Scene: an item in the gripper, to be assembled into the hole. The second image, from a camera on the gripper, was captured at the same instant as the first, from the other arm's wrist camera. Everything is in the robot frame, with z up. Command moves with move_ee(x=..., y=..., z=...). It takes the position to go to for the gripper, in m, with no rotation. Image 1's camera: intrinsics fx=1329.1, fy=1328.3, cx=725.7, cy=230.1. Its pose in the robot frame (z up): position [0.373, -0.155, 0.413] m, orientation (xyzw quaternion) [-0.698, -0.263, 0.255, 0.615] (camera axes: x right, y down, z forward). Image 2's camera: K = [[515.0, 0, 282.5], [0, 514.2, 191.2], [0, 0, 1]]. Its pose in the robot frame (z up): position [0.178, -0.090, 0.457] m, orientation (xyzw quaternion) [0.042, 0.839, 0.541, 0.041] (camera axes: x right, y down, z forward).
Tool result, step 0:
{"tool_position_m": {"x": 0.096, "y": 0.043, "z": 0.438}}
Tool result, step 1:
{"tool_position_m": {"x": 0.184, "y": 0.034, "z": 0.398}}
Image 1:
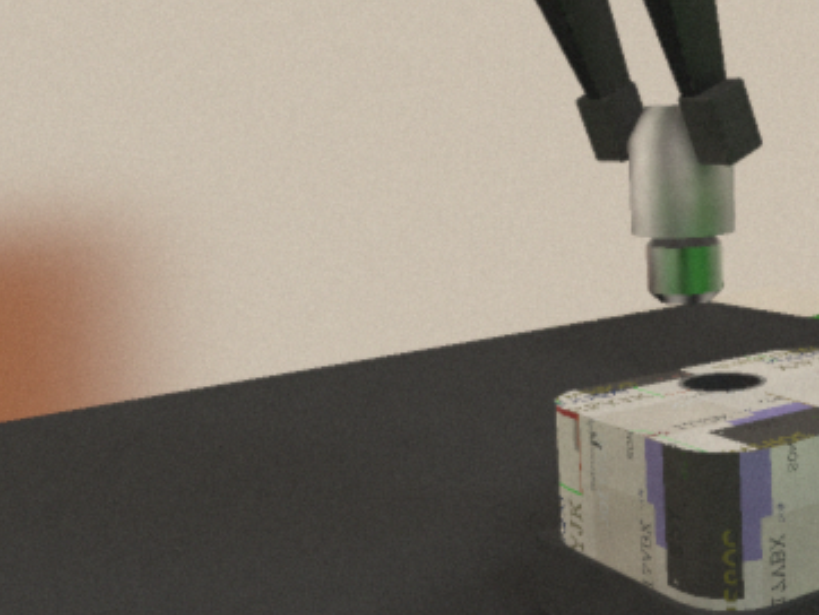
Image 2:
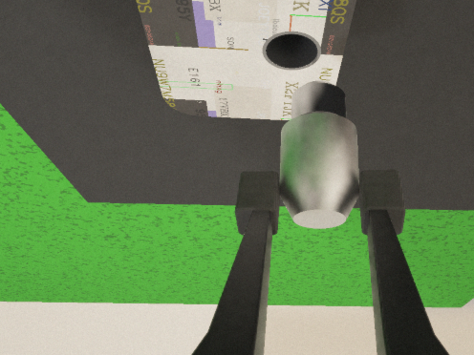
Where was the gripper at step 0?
{"x": 0.096, "y": 0.043, "z": 0.438}
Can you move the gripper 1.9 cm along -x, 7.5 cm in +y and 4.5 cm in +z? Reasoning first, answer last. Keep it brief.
Now at {"x": 0.184, "y": 0.034, "z": 0.398}
Move by {"x": -0.019, "y": 0.075, "z": 0.045}
x: 0.184 - 0.019 = 0.165
y: 0.034 + 0.075 = 0.109
z: 0.398 + 0.045 = 0.443
=> move_ee(x=0.165, y=0.109, z=0.443)
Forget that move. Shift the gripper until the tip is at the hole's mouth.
move_ee(x=0.192, y=0.035, z=0.382)
